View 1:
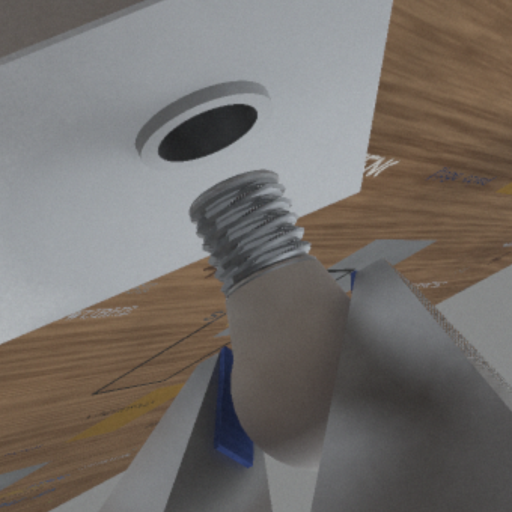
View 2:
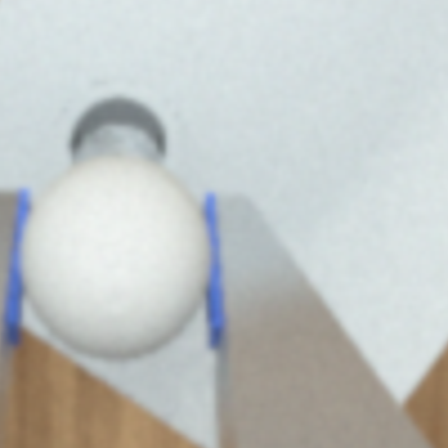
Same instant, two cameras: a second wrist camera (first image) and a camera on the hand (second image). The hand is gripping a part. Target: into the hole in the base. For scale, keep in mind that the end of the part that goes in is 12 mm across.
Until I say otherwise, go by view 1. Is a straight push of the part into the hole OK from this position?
Yes. It's lined up and straight, so push it straight in.

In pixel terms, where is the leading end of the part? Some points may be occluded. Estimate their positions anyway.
(232, 193)

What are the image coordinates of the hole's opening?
(208, 133)

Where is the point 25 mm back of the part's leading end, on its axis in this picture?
(318, 385)

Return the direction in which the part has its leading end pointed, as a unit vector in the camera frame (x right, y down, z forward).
[-0.40, -0.90, 0.19]

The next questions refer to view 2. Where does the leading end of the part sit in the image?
(118, 168)

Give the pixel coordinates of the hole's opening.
(118, 144)

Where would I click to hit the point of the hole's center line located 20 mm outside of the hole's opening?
(116, 202)

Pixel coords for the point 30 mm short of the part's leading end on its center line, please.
(115, 278)

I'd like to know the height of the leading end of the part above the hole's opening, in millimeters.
8.2 mm

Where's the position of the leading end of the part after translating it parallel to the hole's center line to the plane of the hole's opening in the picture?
(118, 146)

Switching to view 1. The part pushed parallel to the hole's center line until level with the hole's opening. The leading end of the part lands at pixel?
(206, 133)
